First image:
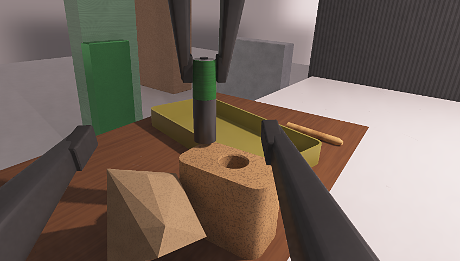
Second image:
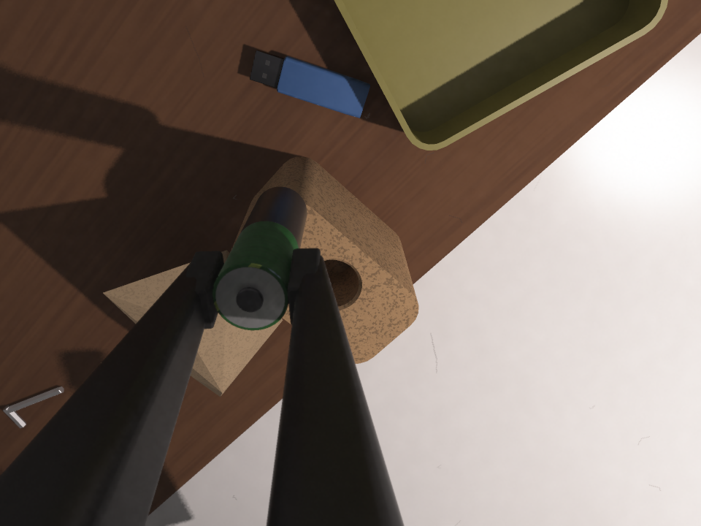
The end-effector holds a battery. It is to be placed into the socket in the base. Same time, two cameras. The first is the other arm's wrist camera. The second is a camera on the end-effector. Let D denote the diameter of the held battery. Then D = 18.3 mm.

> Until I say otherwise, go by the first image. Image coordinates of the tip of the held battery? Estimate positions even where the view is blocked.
[205, 140]

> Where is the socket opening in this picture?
[233, 160]

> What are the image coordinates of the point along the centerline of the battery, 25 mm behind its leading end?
[204, 110]

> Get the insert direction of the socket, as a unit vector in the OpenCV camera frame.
[-0.05, 0.92, 0.39]

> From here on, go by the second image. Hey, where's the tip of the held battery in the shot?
[281, 211]

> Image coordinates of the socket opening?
[331, 285]

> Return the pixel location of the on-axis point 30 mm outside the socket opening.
[331, 329]

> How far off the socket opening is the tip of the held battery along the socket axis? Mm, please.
3 mm

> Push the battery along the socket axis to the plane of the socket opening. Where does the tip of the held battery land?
[282, 208]

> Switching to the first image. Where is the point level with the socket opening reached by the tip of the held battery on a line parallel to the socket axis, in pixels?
[205, 143]

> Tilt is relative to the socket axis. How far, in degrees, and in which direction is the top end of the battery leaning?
2° to the left

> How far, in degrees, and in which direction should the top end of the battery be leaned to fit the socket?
2° to the right

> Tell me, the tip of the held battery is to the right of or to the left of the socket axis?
Left

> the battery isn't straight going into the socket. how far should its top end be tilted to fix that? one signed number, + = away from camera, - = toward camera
-2°

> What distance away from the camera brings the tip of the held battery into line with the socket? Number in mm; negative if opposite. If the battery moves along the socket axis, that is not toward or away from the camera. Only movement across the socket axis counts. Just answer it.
-28

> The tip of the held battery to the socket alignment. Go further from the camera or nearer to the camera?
Nearer

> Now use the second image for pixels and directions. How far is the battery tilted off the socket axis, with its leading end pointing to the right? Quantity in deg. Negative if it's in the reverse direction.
+1
